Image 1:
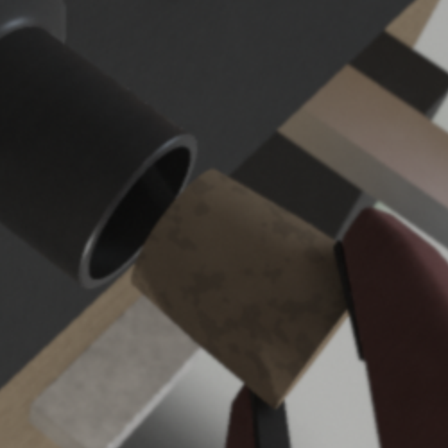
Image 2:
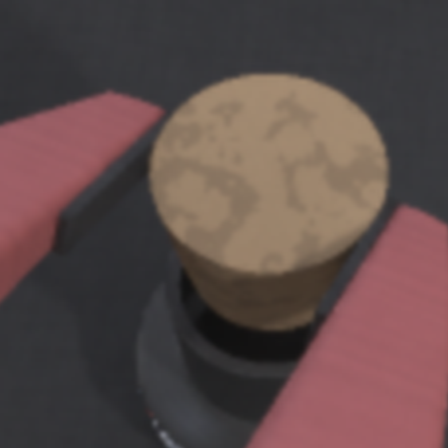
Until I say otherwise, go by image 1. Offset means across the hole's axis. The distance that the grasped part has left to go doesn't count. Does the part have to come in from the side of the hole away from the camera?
Yes
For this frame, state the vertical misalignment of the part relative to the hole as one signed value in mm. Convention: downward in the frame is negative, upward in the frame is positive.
+1.6 mm
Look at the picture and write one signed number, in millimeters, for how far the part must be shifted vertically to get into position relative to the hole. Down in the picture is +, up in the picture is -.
+1.6 mm
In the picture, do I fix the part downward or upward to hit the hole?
Fix it downward in the picture.
